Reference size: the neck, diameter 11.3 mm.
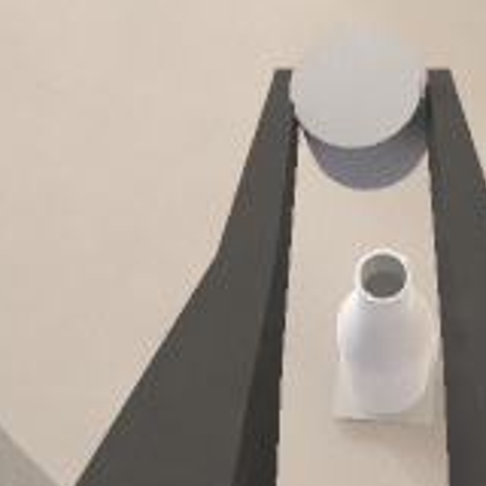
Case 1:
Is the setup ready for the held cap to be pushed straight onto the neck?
No. Tilt the held cap's rear end 5° to the right, pivoting on its leading end. Shift the held cap 1.2 mm to the right and 5.0 mm away from the viewer. Then guide it straight on.
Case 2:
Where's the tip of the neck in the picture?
[383, 276]
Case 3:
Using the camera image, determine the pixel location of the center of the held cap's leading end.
[369, 134]
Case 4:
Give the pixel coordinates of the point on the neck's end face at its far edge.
[381, 248]
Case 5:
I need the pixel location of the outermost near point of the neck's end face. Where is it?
[384, 303]
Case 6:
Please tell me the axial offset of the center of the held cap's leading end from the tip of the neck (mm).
82.9 mm
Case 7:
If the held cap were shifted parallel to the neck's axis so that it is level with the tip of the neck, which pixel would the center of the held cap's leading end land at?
[378, 300]
